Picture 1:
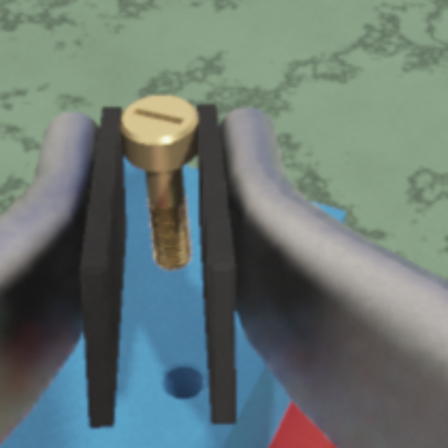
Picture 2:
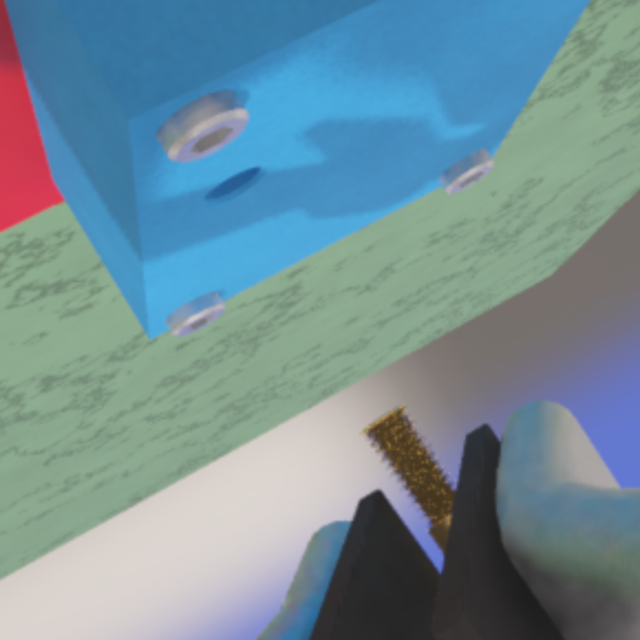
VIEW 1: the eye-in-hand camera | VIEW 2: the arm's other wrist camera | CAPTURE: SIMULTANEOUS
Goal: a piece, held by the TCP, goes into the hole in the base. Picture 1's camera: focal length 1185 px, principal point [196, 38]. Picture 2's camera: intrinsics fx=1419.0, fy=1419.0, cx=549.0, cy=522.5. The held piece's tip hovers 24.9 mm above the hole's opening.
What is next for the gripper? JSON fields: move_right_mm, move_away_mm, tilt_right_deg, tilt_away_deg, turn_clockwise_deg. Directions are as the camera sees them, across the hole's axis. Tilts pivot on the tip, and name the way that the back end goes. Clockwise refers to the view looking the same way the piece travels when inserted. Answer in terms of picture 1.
{"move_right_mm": 1.0, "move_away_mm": 1.0, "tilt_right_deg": 3, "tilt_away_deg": -1, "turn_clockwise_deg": 0}
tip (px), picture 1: [173, 258]
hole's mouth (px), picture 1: [183, 380]
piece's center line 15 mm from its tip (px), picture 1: [163, 168]
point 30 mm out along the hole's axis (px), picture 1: [179, 223]
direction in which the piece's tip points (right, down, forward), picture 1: [0.07, 0.84, 0.54]
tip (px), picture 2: [382, 418]
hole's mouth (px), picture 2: [234, 186]
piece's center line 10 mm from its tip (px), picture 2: [444, 509]
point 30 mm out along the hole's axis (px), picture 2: [405, 470]
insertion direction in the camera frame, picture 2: [-0.51, -0.86, -0.05]
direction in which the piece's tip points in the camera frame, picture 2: [-0.56, -0.83, -0.05]
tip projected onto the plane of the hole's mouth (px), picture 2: [239, 179]
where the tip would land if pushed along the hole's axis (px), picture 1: [176, 386]

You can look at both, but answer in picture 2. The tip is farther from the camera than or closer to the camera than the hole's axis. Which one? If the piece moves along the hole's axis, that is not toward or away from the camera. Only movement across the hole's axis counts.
closer

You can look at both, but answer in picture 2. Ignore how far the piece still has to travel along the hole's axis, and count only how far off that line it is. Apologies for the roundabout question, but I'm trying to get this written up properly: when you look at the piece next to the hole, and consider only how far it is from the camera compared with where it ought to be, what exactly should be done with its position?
Move it farther from the camera
